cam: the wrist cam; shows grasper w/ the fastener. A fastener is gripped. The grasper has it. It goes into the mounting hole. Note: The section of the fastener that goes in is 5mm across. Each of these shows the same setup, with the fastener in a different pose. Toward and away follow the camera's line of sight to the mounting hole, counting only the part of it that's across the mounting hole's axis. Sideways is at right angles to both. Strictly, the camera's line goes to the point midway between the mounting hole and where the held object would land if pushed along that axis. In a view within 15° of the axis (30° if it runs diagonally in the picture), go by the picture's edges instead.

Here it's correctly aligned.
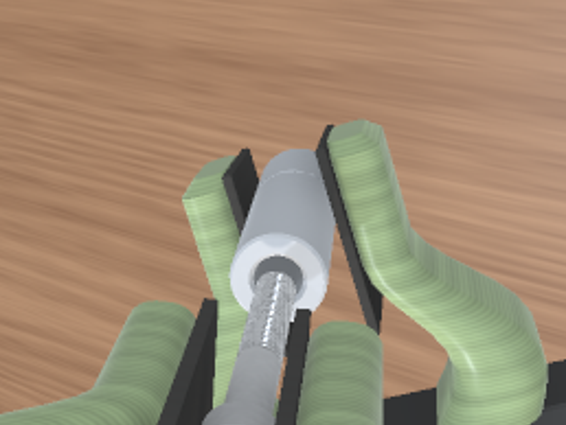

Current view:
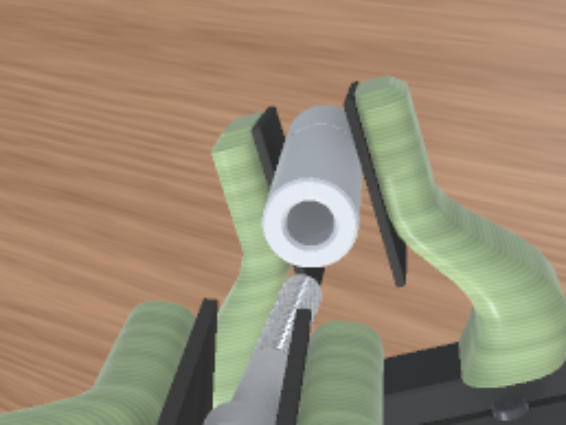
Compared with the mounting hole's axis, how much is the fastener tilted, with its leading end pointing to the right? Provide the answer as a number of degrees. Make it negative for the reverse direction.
5

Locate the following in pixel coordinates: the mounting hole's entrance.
(309, 224)

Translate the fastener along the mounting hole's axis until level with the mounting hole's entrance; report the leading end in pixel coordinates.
(307, 265)

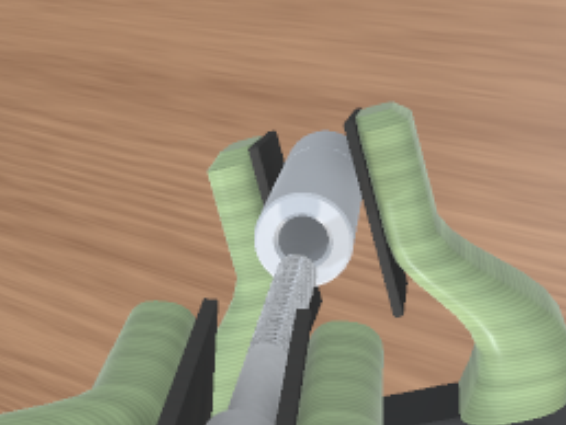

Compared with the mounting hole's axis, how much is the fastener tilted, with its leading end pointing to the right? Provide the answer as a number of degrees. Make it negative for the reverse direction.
0

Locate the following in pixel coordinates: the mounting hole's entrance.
(303, 241)

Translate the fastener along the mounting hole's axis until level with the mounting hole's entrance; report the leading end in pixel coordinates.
(299, 264)

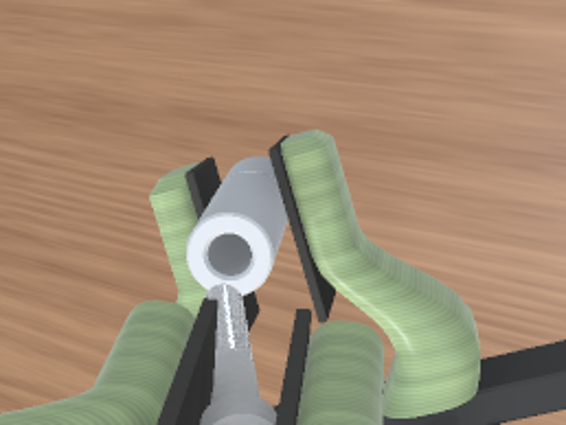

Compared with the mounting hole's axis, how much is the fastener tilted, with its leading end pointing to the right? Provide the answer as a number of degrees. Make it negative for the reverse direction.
-10

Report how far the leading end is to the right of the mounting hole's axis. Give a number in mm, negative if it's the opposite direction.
2

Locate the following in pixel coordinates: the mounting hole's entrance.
(229, 255)

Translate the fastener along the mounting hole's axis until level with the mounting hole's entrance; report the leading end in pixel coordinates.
(241, 258)

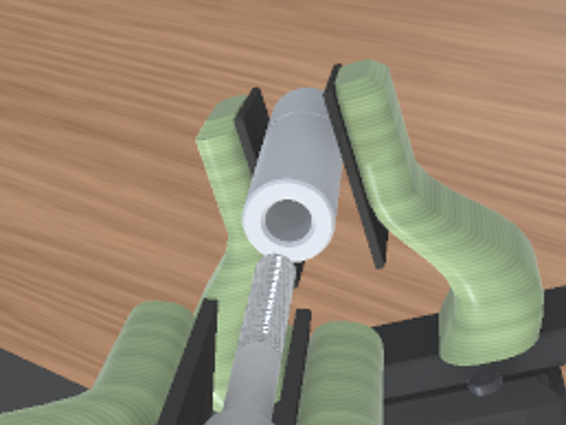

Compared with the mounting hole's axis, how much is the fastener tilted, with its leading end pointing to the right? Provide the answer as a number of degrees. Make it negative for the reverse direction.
0

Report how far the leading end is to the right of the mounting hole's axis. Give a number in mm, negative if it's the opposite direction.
0

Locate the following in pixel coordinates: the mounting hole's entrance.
(288, 222)

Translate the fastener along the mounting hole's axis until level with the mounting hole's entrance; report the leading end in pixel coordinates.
(285, 224)

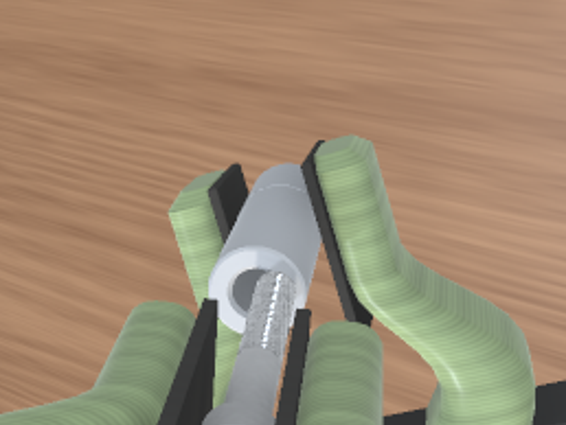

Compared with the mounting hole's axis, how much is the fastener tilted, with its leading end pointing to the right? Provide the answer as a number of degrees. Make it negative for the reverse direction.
-2

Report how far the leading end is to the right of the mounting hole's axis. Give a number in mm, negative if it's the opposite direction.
2

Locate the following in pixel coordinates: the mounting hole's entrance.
(256, 293)

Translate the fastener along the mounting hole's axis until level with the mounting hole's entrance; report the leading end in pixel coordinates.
(276, 287)

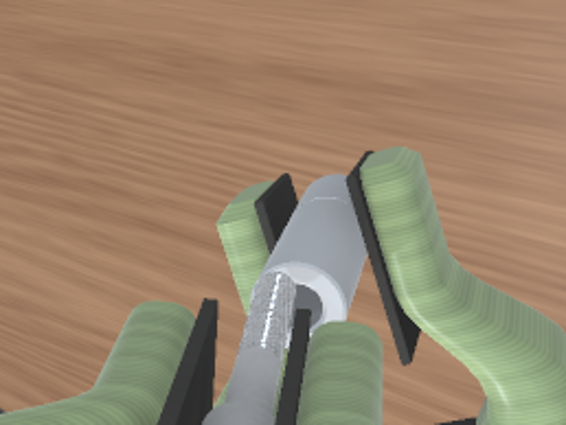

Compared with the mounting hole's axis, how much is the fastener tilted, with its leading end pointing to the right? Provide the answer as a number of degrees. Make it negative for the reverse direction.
-5

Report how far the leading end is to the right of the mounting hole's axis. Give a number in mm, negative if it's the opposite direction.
-3

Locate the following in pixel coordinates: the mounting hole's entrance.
(297, 308)

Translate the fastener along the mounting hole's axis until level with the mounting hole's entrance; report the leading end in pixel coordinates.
(280, 280)
